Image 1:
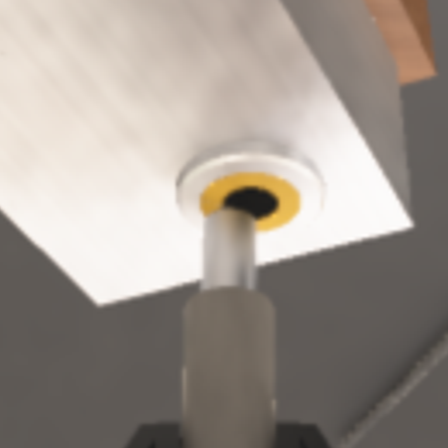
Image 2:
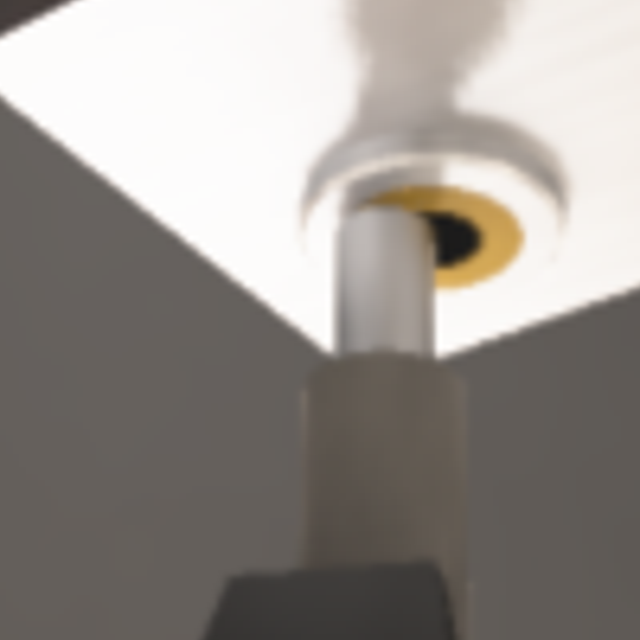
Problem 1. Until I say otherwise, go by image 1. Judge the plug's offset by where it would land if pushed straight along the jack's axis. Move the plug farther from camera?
No
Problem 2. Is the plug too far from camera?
Yes
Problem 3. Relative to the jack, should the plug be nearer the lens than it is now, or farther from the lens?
Nearer
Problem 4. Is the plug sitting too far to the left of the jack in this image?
Yes
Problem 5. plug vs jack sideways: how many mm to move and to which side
2.1 mm, right
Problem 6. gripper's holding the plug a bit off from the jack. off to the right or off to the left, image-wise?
to the left
